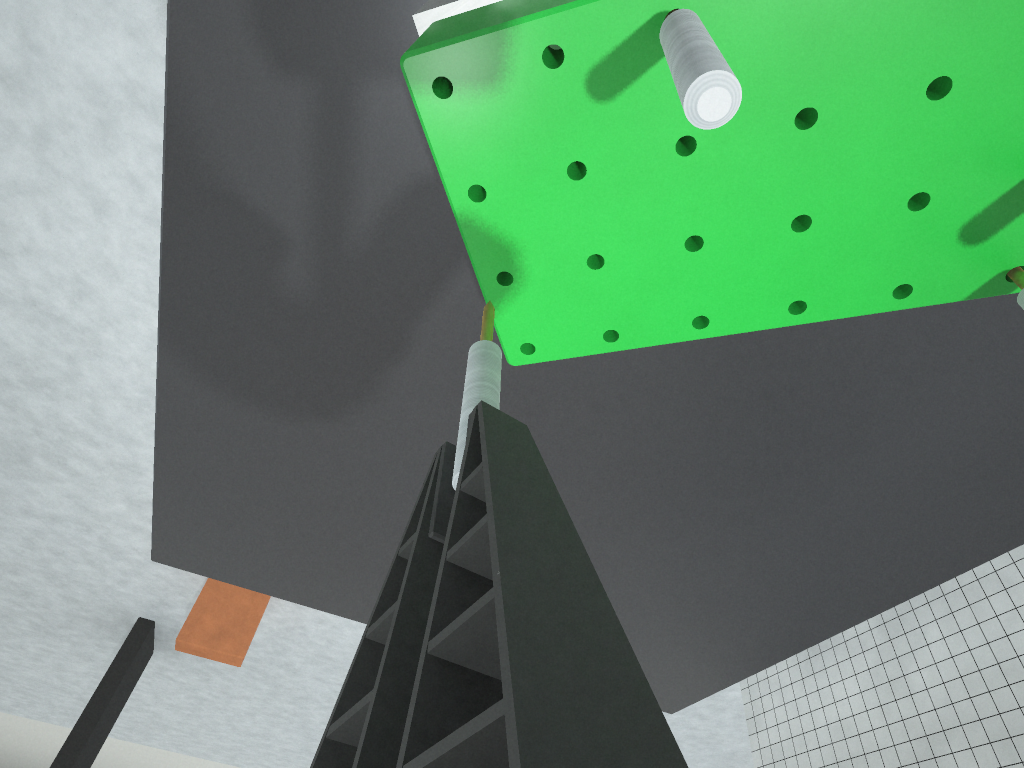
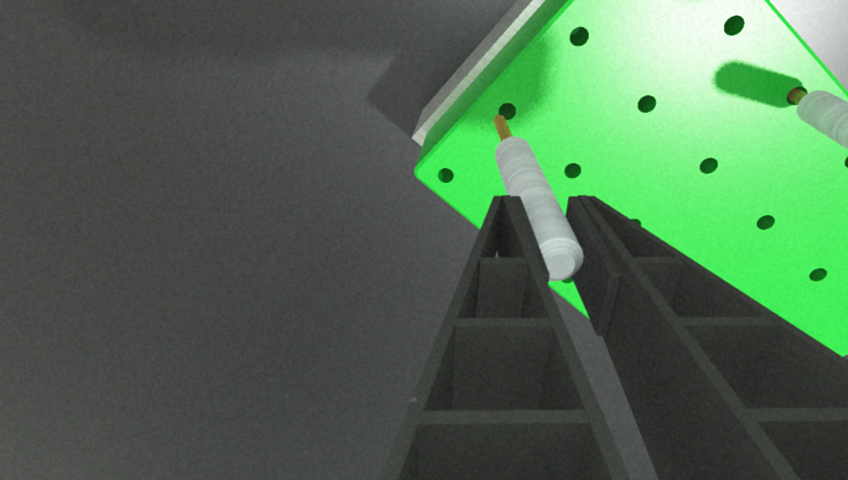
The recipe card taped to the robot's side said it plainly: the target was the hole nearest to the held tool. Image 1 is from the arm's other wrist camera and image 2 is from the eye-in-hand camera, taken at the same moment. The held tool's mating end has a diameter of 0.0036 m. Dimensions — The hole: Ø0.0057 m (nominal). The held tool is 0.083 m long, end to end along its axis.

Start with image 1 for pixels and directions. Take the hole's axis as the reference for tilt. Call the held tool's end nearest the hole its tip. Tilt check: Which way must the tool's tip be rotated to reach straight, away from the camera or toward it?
The tip must be rotated 7° toward the camera.
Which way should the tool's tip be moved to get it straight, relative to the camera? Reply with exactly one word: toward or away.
toward
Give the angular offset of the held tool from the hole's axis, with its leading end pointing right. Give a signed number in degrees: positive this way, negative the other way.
-4
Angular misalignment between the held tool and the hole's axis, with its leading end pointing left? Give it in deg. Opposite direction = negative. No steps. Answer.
+4
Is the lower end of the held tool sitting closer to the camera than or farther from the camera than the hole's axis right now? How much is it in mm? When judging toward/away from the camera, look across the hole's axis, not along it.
Farther, 2.3 mm
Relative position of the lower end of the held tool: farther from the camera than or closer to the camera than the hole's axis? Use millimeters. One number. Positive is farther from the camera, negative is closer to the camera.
+2.3
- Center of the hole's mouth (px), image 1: (504, 278)
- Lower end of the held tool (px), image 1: (489, 301)
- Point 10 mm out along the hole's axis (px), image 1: (501, 295)
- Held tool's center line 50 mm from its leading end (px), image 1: (481, 395)
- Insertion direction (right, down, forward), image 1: [0.10, -0.67, 0.74]
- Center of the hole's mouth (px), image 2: (507, 111)
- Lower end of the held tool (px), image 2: (497, 115)
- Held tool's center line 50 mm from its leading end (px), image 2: (526, 185)
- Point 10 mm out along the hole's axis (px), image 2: (507, 121)
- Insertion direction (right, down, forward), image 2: [0.12, -0.50, 0.86]
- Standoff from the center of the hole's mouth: 11.3 mm
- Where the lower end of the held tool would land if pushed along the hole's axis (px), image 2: (497, 104)
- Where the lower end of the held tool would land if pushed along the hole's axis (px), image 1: (494, 282)
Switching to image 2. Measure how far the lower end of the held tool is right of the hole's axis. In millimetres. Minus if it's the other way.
-3.2
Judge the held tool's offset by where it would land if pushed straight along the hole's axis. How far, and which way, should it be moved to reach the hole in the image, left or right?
3.2 mm right
